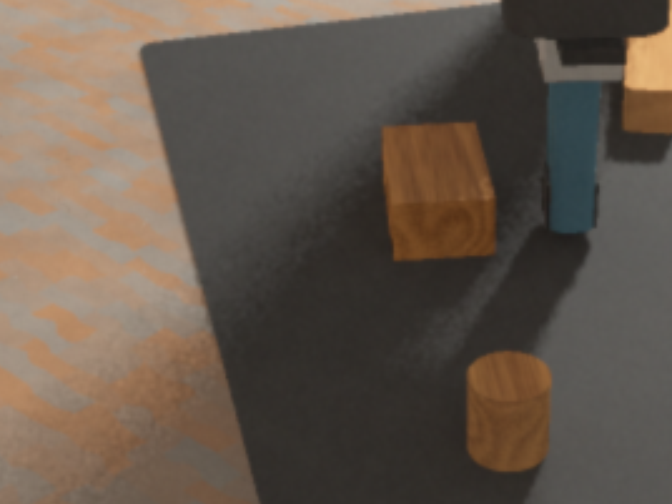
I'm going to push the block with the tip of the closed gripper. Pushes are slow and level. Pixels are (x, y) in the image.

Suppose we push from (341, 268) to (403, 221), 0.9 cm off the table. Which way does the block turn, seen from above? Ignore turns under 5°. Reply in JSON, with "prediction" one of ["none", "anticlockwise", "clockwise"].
{"prediction": "anticlockwise"}
